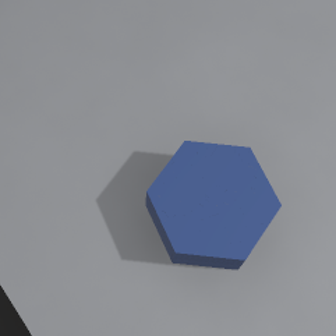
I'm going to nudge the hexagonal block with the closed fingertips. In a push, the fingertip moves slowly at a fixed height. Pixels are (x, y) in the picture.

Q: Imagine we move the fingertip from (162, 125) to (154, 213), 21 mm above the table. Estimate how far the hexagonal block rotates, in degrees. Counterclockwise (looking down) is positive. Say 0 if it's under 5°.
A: 21

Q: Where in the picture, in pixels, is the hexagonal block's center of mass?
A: (211, 205)

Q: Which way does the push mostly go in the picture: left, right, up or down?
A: down
